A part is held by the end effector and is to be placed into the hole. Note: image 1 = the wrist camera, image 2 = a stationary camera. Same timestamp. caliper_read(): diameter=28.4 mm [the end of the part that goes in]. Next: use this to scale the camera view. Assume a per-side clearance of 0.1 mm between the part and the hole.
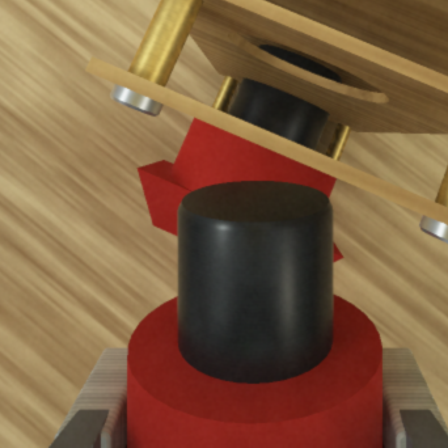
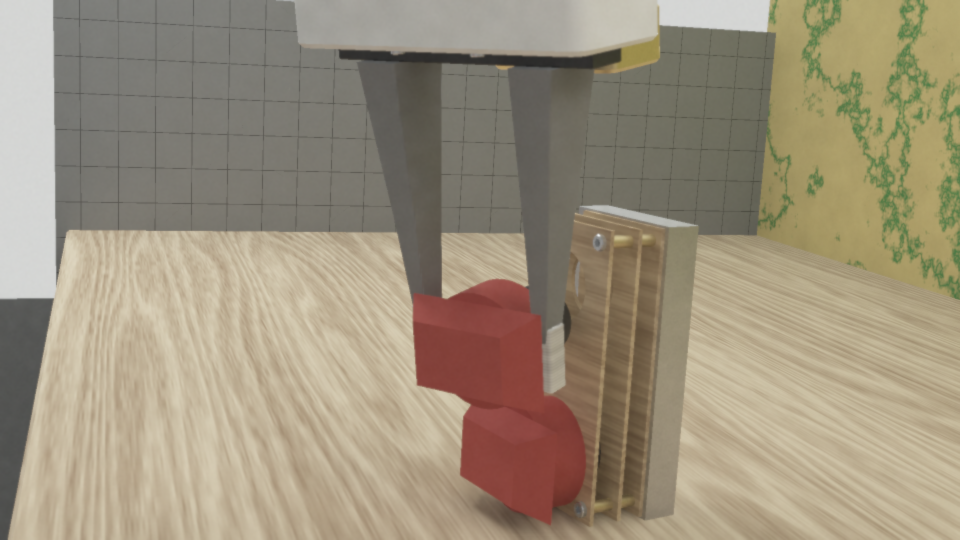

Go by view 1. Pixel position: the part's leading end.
(255, 198)

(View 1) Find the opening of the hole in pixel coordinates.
(274, 146)

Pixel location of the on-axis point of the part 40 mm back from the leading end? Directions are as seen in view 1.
(255, 414)

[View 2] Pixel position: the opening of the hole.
(564, 284)

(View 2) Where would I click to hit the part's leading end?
(542, 317)

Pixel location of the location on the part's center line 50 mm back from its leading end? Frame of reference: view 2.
(469, 355)

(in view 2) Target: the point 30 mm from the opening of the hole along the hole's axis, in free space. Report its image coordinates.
(502, 289)

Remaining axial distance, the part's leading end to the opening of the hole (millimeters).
10.3 mm

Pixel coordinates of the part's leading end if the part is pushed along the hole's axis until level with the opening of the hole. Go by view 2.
(563, 315)

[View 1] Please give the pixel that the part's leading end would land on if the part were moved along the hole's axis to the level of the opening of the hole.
(277, 146)

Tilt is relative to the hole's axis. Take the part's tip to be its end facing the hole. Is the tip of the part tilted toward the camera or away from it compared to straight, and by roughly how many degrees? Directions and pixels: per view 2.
Away from the camera, 20°

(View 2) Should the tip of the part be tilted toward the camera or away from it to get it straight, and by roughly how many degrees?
Toward the camera, 20°

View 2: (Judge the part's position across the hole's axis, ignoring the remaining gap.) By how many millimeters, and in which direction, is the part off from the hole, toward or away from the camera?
2.2 mm away from the camera

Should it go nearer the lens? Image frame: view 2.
Yes

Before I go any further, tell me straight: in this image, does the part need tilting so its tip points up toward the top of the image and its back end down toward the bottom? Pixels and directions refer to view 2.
No

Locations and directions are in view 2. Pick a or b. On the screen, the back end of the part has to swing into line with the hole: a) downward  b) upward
b

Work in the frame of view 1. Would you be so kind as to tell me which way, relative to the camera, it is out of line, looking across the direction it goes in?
Away from the camera

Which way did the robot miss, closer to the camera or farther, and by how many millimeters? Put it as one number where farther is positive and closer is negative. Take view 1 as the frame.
+12.5 mm
